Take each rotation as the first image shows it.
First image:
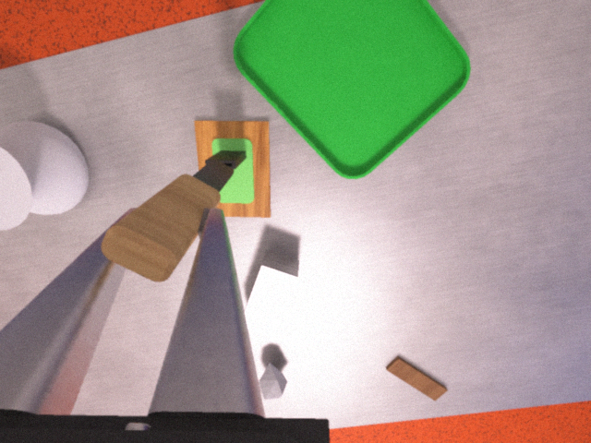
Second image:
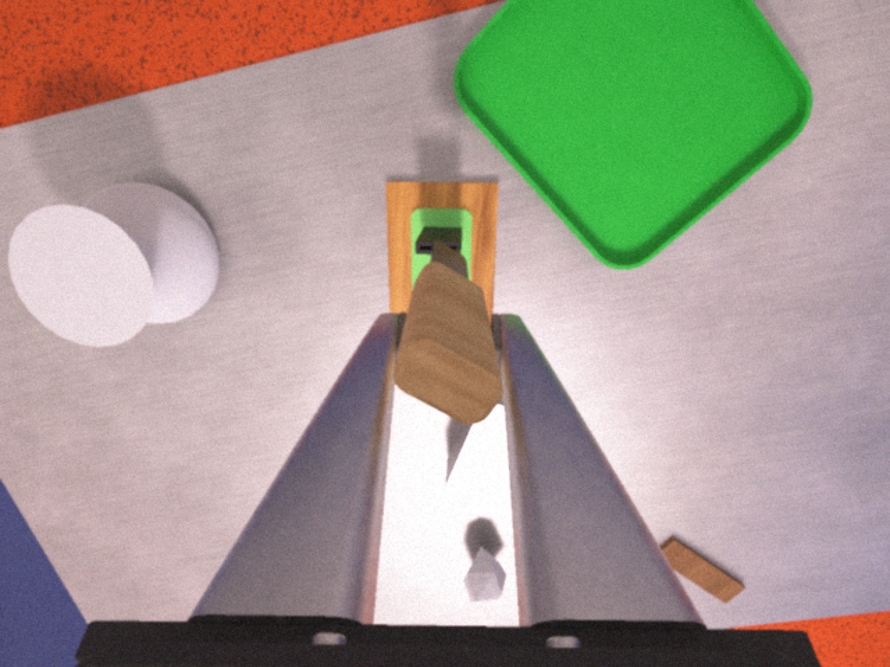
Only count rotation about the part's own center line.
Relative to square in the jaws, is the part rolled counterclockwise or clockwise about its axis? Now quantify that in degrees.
30.8° clockwise
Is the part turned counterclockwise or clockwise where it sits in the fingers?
clockwise
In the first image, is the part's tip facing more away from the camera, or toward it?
away
